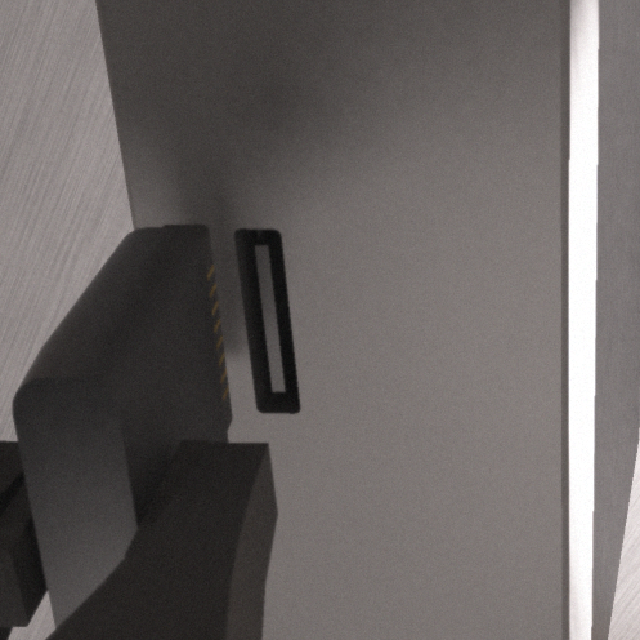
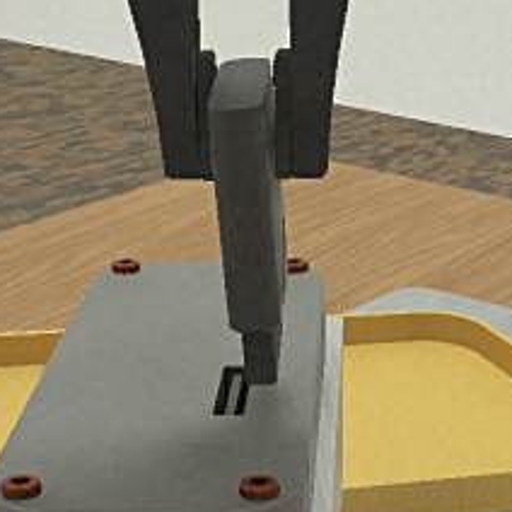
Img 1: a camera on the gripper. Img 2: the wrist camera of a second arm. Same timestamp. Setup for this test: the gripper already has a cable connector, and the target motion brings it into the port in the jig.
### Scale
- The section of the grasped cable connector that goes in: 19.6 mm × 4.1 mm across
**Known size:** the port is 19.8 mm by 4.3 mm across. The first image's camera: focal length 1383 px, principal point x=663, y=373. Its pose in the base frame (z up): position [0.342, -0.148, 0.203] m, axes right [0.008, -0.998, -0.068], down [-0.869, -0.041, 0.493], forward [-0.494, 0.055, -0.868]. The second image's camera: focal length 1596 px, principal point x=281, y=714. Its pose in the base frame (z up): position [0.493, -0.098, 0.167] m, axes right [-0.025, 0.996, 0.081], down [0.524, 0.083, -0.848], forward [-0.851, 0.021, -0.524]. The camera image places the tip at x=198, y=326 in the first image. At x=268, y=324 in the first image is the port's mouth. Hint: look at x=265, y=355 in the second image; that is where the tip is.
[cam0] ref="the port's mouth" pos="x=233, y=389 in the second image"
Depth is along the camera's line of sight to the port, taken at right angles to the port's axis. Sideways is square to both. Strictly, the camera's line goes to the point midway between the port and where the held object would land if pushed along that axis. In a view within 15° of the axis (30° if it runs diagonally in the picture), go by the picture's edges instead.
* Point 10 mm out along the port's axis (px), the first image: x=244, y=377
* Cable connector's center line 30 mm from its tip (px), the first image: x=110, y=495
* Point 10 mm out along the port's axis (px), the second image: x=230, y=318
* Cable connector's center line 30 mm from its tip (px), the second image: x=244, y=128
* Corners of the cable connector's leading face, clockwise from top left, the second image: x=254, y=328, x=283, y=327, x=277, y=385, x=245, y=386
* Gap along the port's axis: 6 mm
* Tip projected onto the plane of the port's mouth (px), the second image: x=266, y=396
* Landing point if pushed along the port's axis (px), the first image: x=214, y=297
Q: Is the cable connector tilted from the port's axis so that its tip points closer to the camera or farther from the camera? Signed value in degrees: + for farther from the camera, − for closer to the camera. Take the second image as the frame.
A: 4
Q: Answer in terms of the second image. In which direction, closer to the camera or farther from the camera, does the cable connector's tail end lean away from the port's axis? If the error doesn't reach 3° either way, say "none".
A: Closer
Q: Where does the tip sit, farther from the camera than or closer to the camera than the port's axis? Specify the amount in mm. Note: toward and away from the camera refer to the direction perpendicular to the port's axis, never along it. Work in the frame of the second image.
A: Closer, 3 mm
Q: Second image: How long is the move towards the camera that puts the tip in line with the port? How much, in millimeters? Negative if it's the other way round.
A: -3
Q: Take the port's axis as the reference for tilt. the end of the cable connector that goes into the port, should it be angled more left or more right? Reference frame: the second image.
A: left
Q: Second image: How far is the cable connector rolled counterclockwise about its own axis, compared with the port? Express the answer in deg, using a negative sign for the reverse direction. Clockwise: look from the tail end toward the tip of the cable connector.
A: 0
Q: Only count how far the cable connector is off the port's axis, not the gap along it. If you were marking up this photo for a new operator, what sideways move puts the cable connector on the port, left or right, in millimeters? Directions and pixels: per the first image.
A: Right, 5 mm
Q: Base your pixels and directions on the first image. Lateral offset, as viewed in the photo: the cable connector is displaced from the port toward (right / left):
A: Left
